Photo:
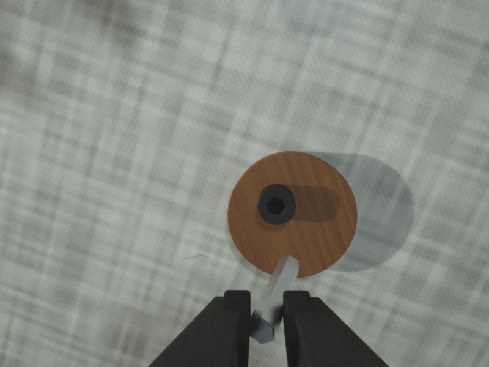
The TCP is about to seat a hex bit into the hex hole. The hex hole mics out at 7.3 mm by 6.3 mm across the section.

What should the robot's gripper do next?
Tilt the hex bit's back end 13° right and 2° closer to the camera, pivoting on its tip. Turn it 18° counterclockwise, as seen from its back end. Shift the hex bit 4 mm left and 13 mm closer to the camera. Then guide it straight in.
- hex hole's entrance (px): (276, 206)
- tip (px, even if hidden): (289, 264)
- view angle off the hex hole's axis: 14°

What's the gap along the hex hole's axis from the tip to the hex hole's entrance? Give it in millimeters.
Unclear when looking along the axis: about 18 to 31 mm. A look from the side would help.
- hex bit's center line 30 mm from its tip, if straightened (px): (294, 321)
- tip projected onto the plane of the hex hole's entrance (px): (287, 237)
